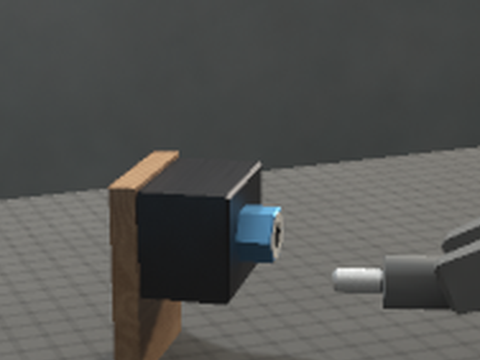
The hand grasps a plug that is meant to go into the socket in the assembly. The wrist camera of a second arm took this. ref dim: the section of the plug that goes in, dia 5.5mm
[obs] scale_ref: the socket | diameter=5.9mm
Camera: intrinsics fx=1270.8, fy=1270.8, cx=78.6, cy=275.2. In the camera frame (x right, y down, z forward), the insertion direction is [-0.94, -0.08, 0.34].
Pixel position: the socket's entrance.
(277, 235)
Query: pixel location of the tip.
(333, 280)
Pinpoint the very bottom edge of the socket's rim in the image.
(276, 248)
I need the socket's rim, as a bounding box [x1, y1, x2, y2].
[274, 222, 280, 248]
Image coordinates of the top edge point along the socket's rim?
(278, 222)
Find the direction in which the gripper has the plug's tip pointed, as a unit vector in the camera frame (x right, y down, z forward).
[-0.98, -0.03, 0.19]
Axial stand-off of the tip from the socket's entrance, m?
0.012 m
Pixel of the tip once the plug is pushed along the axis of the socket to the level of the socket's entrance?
(280, 276)
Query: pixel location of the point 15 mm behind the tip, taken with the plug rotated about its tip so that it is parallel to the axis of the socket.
(402, 285)
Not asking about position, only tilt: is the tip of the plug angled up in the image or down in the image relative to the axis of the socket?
Down
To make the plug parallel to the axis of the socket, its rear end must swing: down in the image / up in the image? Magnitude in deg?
3° down
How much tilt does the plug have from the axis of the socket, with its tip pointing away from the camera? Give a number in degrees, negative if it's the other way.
-9
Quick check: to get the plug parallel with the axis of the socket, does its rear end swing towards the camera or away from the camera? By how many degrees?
9° towards
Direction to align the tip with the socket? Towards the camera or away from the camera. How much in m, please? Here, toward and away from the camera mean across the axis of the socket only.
Can't tell exactly from this view: somewhere between 0.015 m towards and 0.003 m towards. A closer look or another angle would help.
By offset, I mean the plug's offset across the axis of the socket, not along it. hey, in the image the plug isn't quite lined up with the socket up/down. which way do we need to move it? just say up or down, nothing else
up
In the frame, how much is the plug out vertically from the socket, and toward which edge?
9 mm, toward the bottom edge
